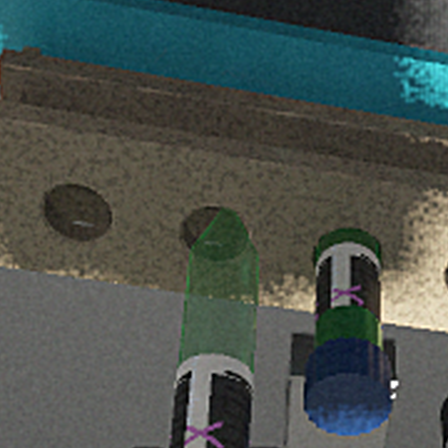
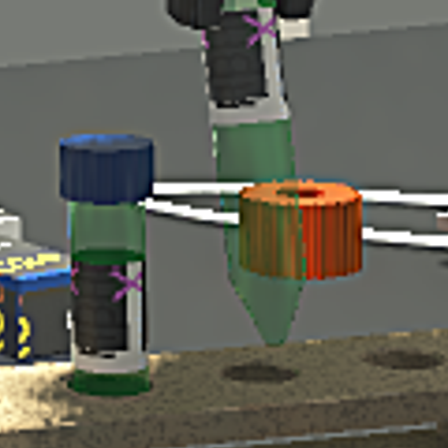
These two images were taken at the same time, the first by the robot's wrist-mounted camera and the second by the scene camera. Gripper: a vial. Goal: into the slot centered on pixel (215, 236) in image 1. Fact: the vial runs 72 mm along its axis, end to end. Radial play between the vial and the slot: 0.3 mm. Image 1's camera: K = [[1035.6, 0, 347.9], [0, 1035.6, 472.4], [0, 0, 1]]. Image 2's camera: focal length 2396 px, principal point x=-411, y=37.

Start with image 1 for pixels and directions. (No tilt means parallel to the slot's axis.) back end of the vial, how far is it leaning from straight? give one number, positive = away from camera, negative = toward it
+10°
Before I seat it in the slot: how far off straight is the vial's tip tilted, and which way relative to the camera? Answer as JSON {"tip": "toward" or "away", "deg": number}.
{"tip": "toward", "deg": 10}
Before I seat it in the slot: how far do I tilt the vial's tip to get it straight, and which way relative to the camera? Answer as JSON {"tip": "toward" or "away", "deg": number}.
{"tip": "away", "deg": 10}
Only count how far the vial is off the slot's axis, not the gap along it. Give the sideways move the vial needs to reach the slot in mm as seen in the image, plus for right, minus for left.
-2 mm
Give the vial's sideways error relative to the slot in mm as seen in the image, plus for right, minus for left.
+2 mm
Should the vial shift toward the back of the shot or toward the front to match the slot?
Toward the back
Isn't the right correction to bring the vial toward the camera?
No
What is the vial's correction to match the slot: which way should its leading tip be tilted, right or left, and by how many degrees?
Right, 2 degrees
